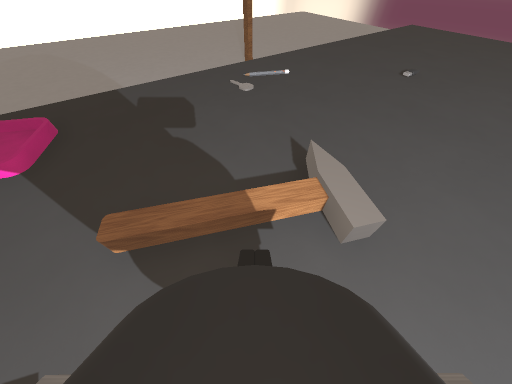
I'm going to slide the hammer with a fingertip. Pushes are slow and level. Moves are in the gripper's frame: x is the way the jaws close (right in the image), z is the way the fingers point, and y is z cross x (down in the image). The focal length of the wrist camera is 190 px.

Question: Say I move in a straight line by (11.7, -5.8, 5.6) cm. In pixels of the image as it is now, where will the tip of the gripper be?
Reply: (372, 178)

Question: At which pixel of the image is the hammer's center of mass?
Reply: (324, 193)

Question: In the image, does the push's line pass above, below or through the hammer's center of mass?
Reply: Below it

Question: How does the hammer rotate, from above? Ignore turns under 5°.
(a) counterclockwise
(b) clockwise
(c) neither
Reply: a
